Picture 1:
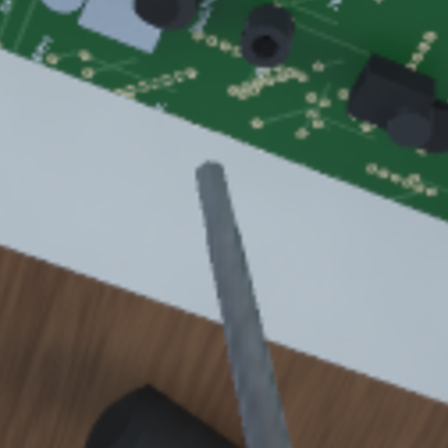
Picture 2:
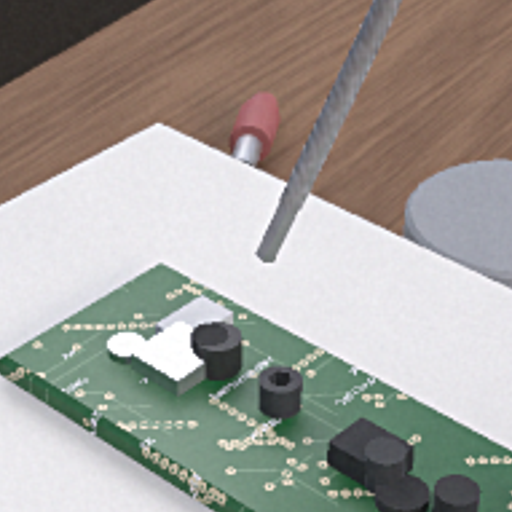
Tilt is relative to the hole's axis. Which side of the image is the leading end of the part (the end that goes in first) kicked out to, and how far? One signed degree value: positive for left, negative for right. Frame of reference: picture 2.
20°
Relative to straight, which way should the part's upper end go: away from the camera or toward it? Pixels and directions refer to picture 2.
Its upper end should go away from the camera.
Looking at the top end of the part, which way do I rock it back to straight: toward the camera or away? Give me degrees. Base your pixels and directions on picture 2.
Away from the camera, 4°
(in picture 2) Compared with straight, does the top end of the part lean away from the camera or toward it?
toward
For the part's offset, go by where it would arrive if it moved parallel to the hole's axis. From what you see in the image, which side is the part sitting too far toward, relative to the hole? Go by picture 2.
The left
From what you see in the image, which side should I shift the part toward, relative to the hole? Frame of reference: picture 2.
The right
